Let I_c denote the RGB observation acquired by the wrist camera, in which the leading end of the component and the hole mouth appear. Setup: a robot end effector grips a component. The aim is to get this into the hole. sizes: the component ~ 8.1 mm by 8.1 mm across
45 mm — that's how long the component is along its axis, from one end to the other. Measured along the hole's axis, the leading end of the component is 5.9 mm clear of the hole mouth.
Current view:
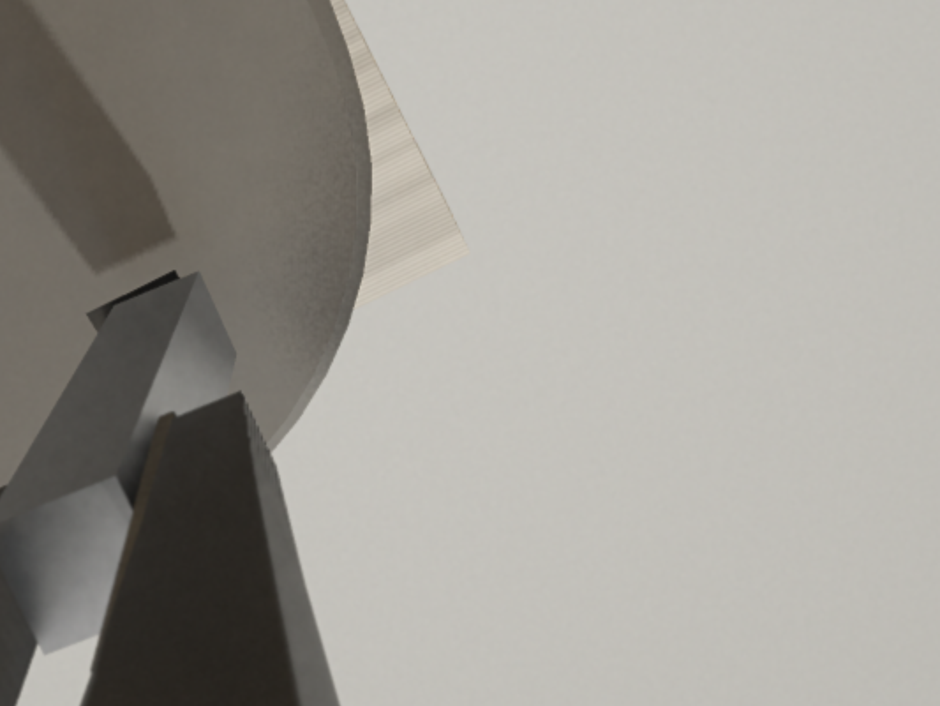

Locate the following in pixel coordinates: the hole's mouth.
(154, 332)
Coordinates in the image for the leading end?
(175, 329)
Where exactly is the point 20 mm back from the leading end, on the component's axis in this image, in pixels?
(143, 410)
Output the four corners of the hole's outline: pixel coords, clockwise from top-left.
(85, 313), (174, 269), (223, 350), (135, 393)
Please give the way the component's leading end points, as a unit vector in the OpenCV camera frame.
[0.04, -0.19, 0.98]
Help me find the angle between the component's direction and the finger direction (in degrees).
3
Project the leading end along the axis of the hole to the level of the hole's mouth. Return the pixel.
(177, 302)
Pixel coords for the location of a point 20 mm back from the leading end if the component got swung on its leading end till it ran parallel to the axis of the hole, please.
(166, 446)
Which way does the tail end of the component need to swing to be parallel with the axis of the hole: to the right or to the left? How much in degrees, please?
6 degrees right
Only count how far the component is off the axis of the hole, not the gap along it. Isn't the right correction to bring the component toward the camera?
No
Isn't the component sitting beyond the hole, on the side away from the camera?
No
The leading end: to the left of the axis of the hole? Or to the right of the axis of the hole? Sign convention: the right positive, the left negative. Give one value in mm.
1.8
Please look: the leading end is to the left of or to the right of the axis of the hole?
right
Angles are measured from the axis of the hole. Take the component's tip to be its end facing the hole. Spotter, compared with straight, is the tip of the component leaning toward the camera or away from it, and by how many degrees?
Away from the camera, 8°
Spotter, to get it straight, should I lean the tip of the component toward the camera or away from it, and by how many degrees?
Toward the camera, 8°
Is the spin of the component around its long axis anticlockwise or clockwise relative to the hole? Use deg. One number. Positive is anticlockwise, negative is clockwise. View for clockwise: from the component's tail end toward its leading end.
-4
